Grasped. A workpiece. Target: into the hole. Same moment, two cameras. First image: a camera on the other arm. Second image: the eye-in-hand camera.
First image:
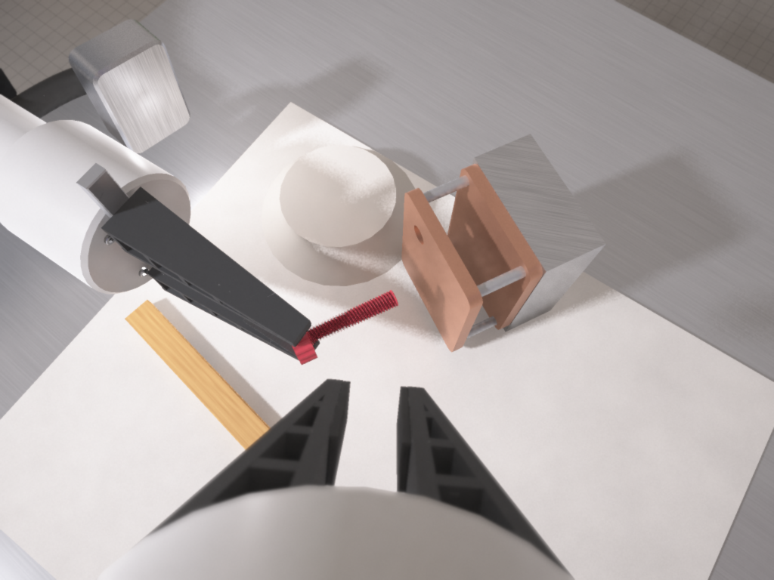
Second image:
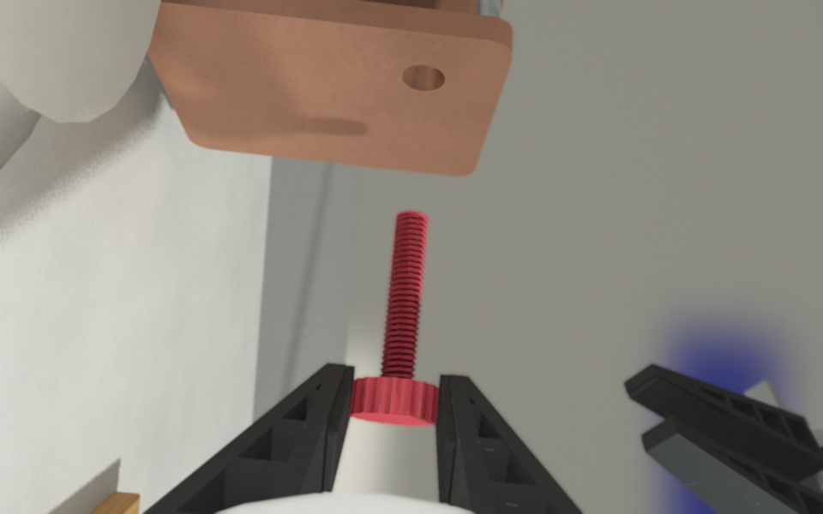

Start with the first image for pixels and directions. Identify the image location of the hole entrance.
(418, 234)
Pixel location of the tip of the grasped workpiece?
(394, 297)
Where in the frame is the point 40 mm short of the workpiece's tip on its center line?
(309, 336)
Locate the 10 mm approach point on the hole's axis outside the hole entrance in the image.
(399, 243)
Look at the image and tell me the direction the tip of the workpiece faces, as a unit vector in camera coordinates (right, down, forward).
[0.90, -0.41, 0.15]
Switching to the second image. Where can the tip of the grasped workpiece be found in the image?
(412, 217)
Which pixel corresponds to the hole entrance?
(423, 78)
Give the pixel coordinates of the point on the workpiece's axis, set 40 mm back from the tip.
(396, 383)
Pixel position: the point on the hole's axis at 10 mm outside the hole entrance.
(419, 117)
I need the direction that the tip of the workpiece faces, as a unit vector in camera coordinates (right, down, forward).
[0.09, -0.93, 0.35]
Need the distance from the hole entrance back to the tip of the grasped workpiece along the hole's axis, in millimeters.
23.4 mm
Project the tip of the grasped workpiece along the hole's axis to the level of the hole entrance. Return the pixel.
(420, 132)
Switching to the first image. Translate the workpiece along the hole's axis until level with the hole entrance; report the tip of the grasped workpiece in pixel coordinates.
(442, 276)
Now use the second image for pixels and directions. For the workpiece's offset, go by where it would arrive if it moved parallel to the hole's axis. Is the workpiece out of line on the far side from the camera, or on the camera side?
On the far side from the camera, 23.0 mm.
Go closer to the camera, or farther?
Closer.
